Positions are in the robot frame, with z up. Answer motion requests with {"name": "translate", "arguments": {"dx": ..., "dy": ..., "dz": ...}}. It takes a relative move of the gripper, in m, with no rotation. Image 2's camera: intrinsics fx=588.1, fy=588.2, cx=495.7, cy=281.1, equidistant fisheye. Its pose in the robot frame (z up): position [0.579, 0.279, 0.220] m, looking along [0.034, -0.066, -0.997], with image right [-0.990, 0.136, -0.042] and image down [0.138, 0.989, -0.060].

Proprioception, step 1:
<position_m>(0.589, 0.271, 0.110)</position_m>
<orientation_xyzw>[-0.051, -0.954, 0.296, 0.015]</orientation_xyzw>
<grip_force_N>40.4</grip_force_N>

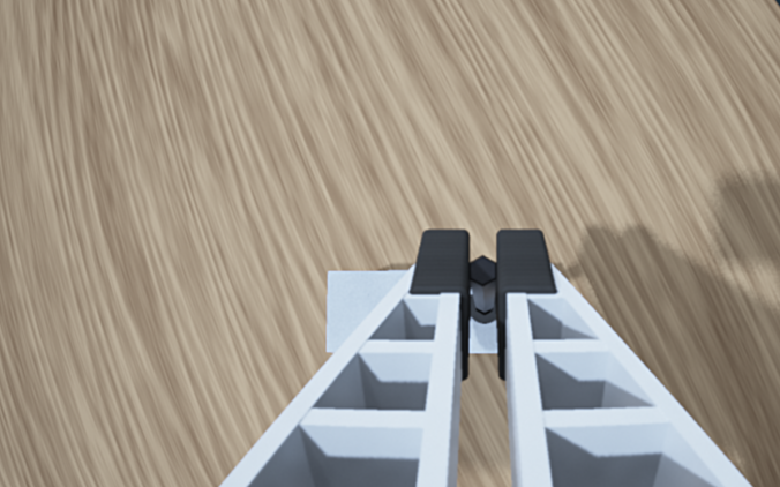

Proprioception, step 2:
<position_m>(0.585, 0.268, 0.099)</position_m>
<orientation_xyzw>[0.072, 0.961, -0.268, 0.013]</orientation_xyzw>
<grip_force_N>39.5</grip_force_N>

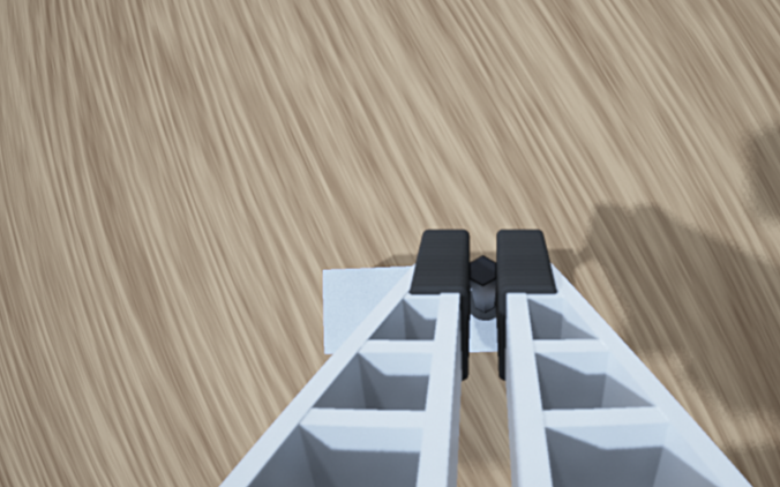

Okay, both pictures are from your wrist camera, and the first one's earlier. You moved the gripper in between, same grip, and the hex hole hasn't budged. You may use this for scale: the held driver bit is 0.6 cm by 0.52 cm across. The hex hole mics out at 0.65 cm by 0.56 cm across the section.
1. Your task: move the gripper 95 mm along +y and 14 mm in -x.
{"name": "translate", "arguments": {"dx": -0.014, "dy": 0.095, "dz": 0.000}}
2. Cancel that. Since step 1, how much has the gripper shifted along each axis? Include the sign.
(-0.004, -0.003, -0.011)
